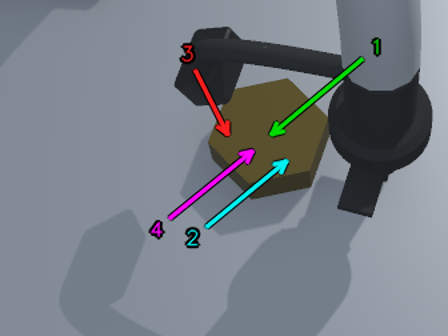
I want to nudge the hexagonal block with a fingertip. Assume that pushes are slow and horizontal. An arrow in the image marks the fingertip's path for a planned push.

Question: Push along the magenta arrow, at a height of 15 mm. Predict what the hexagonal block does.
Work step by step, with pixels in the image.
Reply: The push goes from [170, 217] to [252, 151].
In the image, it goes mostly right.
The center of mass is at [269, 138].
The push's line passes through the center of mass.
Pushing right, through the center of mass, slides it with almost no turn.
Answer: It slides along with almost no turn.
